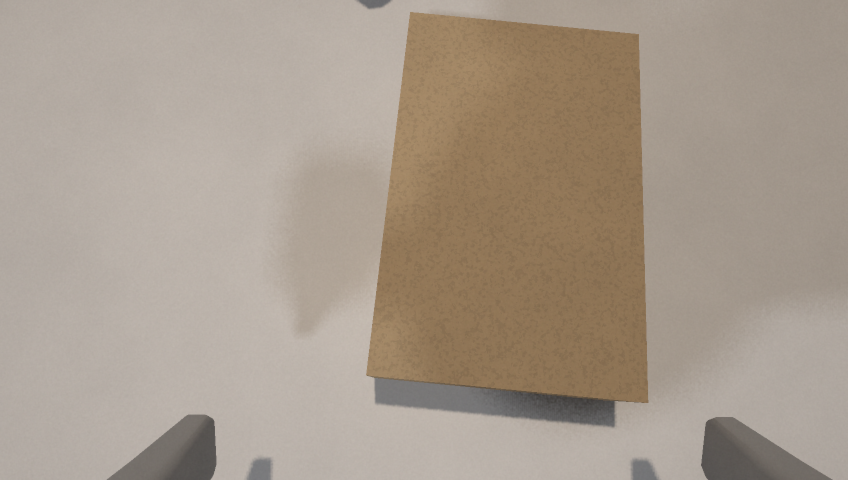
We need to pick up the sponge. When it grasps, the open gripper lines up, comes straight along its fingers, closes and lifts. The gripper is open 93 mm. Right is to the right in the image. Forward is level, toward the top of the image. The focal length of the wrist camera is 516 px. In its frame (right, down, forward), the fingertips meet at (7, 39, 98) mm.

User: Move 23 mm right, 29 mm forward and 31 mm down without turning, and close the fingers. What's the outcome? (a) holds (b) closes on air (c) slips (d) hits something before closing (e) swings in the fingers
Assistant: a

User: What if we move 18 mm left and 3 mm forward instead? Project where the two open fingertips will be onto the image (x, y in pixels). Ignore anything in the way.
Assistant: (121, 426) and (609, 428)

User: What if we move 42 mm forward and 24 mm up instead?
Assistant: (192, 188) and (742, 196)

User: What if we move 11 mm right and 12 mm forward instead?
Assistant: (281, 379) and (751, 382)

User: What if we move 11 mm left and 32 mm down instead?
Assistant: (216, 429) and (589, 431)
